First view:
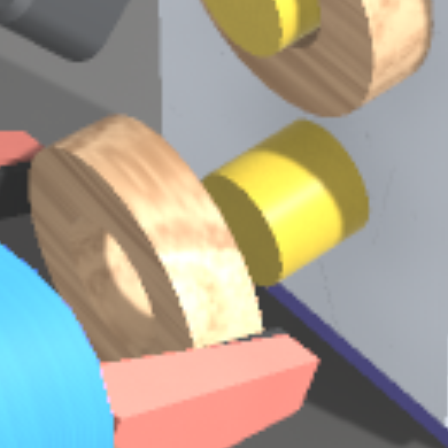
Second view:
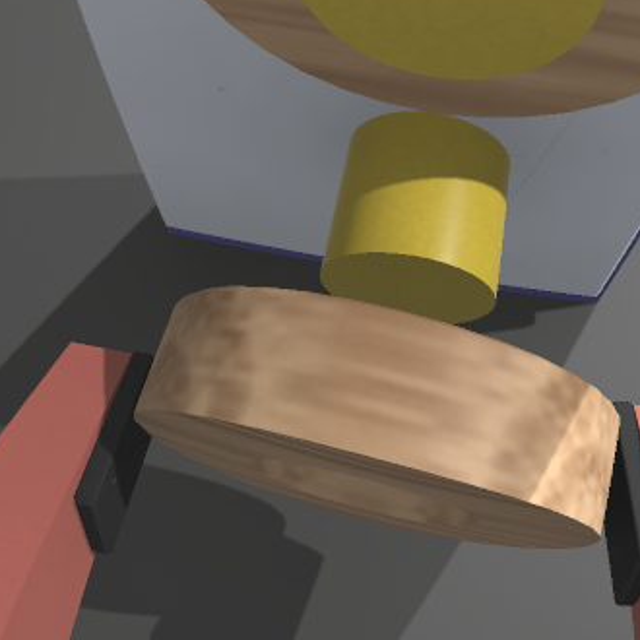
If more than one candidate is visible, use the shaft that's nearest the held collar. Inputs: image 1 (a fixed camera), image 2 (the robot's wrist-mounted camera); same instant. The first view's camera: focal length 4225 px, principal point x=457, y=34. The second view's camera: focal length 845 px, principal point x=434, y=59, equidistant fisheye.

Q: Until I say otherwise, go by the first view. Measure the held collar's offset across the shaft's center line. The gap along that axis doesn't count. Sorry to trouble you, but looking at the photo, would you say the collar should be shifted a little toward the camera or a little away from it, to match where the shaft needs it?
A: away
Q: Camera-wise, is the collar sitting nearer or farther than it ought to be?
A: nearer
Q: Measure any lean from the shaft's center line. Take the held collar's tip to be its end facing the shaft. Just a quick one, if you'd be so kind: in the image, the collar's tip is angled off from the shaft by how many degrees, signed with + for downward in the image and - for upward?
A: +4°
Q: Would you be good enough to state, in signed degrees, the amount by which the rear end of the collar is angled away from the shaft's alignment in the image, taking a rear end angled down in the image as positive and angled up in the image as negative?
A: -4°
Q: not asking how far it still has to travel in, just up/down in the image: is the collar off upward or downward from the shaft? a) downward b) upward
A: b
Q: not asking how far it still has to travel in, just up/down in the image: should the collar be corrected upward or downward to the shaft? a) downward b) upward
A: a
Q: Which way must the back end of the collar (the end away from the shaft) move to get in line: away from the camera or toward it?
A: Toward it
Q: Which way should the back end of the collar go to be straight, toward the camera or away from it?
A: Toward the camera, by 4°.
